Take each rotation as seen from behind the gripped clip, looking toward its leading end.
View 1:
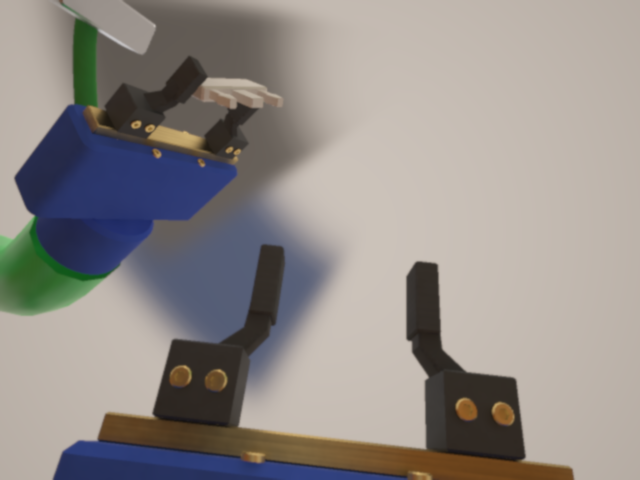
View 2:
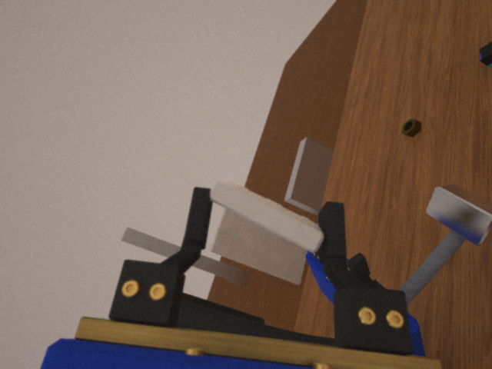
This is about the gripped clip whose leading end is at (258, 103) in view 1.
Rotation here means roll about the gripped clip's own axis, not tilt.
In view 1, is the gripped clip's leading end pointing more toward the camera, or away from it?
toward
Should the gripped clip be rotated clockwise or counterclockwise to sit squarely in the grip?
counterclockwise
